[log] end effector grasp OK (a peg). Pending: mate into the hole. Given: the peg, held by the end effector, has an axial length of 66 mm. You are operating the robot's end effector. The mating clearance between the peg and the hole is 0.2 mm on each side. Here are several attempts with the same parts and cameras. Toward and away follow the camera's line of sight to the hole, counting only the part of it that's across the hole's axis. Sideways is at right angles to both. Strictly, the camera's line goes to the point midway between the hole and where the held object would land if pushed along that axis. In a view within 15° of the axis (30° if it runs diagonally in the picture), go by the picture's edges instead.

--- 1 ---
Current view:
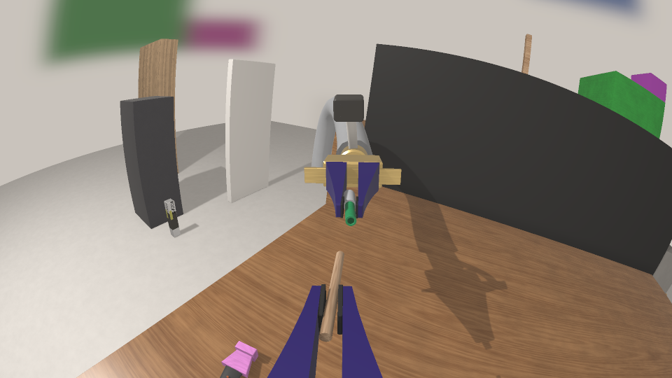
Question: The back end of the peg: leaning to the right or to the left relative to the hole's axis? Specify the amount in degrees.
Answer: 3.7 deg left
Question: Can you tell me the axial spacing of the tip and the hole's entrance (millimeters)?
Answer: 47

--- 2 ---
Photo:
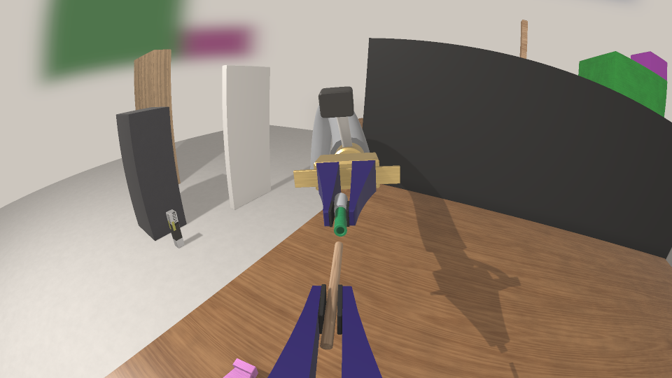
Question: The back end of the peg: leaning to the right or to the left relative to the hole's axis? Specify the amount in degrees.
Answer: 2.9 deg left
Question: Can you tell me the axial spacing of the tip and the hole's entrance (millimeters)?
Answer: 20

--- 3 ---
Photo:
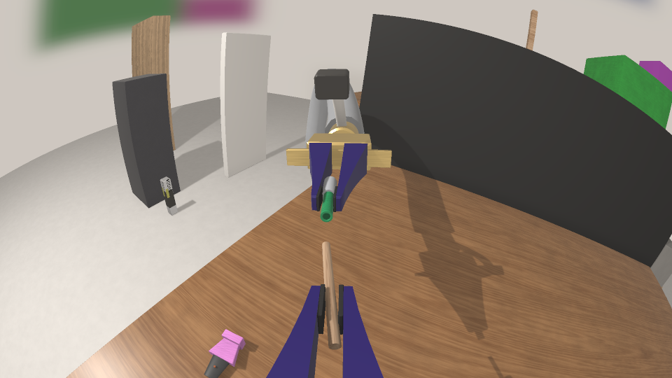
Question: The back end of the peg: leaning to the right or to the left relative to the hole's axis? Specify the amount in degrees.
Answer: 5.8 deg right
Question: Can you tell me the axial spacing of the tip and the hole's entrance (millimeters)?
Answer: 30

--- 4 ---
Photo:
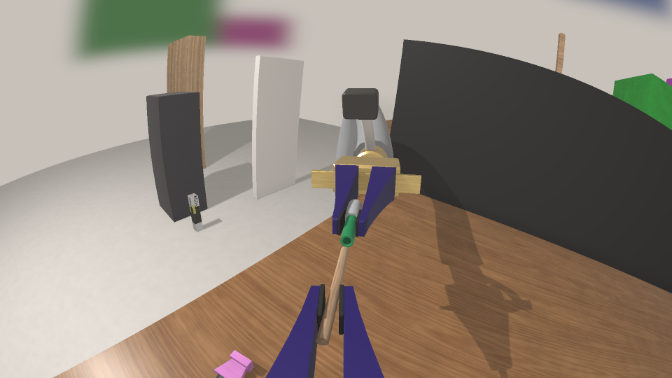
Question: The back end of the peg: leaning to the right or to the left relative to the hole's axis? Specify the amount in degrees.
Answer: 0.2 deg left
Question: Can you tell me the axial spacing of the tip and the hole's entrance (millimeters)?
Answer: 10

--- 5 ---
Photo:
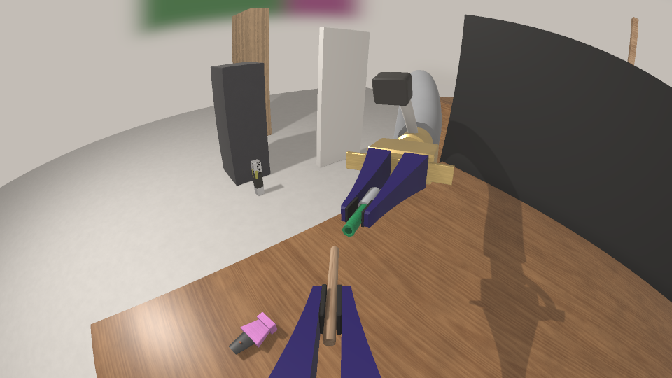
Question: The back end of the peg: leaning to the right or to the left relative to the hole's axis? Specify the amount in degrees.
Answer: 16.3 deg right
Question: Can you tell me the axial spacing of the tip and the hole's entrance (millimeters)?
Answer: 21

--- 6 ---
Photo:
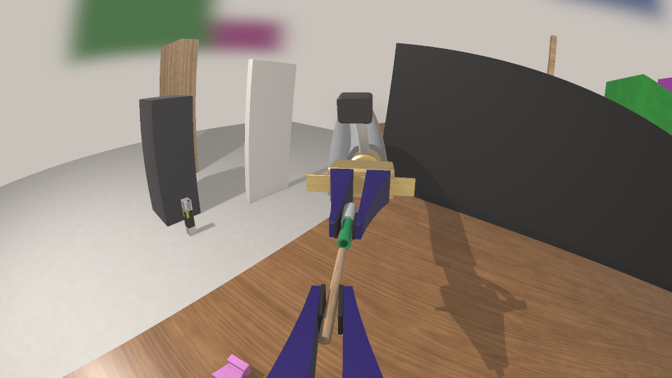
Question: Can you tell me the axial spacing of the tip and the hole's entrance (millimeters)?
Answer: 11

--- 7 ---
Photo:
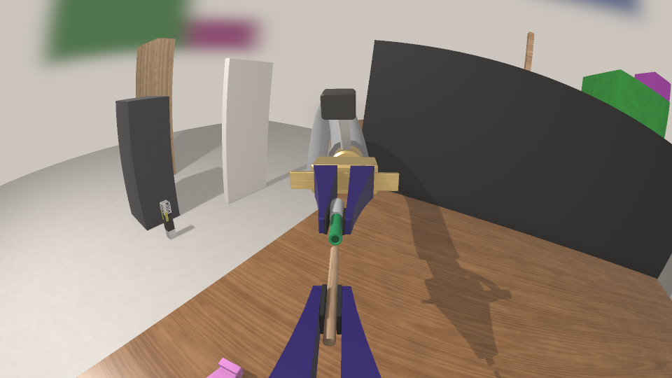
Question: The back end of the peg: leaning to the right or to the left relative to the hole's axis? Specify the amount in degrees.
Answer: 0.0 deg
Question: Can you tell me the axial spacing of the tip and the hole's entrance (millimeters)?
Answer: 12
